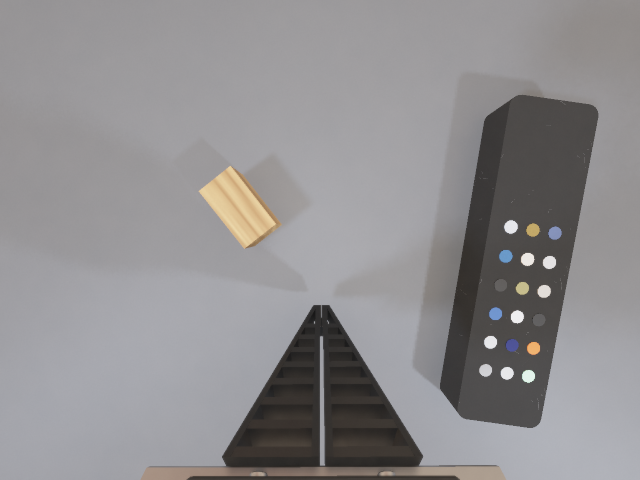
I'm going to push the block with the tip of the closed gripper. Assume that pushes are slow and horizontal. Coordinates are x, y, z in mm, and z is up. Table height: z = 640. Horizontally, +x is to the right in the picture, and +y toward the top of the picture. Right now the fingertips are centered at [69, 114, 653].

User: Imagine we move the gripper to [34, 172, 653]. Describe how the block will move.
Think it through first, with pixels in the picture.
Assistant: The push goes from [321, 309] to [260, 209].
In the picture, it goes mostly up.
The center of mass is at [243, 209].
The push's line passes right of the center of mass.
Pushing up, right of the center of mass, turns it counterclockwise.
Answer: It slides, and turns counterclockwise by about 15° (seen from above).
